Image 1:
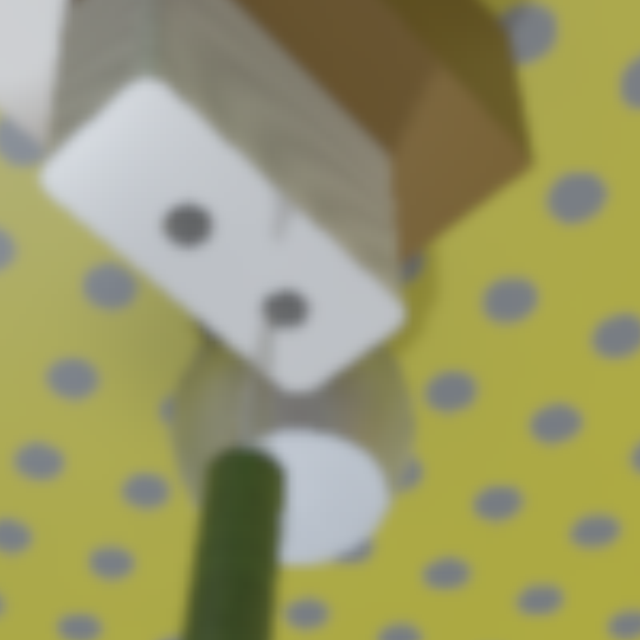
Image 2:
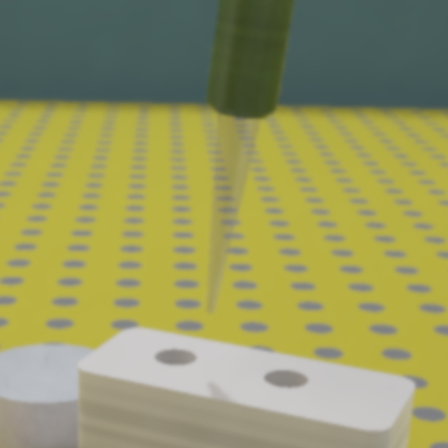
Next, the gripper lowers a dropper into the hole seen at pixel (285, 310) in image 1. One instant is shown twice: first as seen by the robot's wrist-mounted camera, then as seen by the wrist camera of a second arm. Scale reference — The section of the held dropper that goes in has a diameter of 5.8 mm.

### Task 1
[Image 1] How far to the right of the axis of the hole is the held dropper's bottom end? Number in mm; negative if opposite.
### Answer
-2.3
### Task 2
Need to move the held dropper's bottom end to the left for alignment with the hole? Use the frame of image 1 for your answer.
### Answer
no
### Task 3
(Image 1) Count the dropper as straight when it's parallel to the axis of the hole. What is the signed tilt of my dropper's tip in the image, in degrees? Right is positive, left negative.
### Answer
5°
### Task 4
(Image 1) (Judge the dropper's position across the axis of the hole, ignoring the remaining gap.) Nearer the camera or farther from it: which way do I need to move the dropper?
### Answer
Farther from it.
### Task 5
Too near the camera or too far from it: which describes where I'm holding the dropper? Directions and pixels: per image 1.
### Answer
Too near the camera.
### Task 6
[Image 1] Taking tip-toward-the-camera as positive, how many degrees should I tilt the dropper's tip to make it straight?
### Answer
3 degrees
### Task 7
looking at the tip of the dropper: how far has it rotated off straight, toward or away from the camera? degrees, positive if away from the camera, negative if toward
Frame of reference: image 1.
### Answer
+3°
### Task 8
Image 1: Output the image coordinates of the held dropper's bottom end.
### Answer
[265, 318]
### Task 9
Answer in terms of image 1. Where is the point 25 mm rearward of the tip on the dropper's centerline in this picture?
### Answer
[249, 456]
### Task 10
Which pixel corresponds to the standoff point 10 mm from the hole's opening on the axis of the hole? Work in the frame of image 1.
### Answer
[286, 364]
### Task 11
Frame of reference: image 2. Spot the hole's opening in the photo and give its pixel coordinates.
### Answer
[175, 357]
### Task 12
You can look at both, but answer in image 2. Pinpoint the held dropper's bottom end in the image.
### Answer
[209, 311]
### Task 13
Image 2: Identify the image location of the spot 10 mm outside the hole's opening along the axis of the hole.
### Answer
[177, 292]
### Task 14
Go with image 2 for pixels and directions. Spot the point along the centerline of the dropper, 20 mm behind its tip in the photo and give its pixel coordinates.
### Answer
[231, 171]
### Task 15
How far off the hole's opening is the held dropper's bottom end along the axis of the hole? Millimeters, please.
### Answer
8.8 mm
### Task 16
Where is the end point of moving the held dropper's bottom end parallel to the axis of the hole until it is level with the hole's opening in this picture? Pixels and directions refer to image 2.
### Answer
[207, 369]
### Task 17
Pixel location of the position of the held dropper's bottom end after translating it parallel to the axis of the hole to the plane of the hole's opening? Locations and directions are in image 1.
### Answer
[264, 271]
